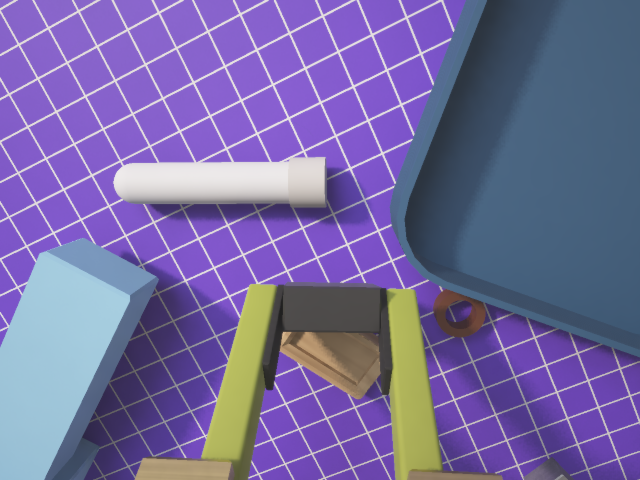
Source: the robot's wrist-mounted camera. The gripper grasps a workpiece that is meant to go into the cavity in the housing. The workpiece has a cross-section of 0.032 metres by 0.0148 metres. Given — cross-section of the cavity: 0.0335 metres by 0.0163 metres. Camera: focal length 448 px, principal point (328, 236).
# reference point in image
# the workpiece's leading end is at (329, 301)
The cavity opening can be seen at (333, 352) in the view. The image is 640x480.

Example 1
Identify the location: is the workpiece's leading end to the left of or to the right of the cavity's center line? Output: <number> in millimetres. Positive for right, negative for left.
-3.5
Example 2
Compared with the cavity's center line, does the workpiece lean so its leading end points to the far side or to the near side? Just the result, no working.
far side
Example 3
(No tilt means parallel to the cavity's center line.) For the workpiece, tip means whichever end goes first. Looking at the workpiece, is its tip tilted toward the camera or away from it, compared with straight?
away
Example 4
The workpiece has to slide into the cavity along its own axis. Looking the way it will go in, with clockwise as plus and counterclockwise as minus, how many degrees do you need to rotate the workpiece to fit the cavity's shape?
+32°
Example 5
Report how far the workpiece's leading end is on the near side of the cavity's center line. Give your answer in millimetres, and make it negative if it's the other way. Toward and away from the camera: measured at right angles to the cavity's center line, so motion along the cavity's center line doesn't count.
23.3
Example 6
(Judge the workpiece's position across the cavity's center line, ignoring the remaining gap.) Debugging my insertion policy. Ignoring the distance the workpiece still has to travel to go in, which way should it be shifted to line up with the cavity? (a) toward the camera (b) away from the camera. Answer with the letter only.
b
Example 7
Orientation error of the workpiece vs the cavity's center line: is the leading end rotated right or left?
left
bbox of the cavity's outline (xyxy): [288, 314, 379, 388]
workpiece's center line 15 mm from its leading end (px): (331, 306)
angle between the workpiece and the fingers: 40°
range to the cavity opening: 18.6 cm
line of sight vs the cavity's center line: 27°
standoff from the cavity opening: 5.9 mm
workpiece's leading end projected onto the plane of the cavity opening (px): (330, 296)
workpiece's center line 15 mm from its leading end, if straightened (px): (327, 317)
